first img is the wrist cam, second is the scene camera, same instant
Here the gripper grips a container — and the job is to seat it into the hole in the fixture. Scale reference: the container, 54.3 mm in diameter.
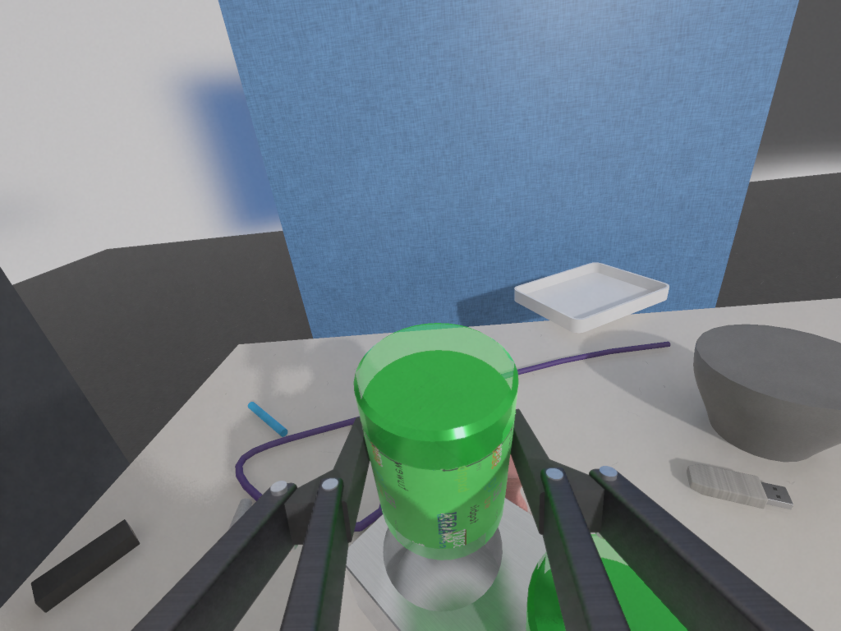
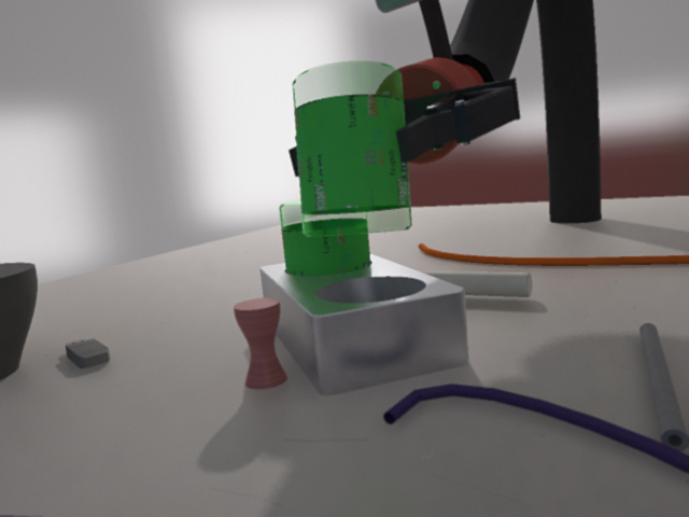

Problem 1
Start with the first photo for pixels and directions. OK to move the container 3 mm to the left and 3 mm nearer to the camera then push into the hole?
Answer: Not yet. Swing the container's rear end 2° to the left and 8° further from the camera, pivoting on its leading end. Then make that move, and push it straight in.
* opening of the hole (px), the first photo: [441, 542]
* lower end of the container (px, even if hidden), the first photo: [441, 494]
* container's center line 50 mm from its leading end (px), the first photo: [437, 421]
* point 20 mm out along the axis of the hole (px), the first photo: [438, 515]
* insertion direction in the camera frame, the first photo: [0.11, 0.89, 0.45]
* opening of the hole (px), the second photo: [370, 288]
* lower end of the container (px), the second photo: [357, 233]
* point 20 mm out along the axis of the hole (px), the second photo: [367, 249]
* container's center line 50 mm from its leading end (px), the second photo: [350, 132]
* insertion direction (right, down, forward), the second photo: [0.09, 0.98, 0.17]
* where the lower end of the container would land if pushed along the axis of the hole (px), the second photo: [362, 289]
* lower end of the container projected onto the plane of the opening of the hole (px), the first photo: [447, 534]
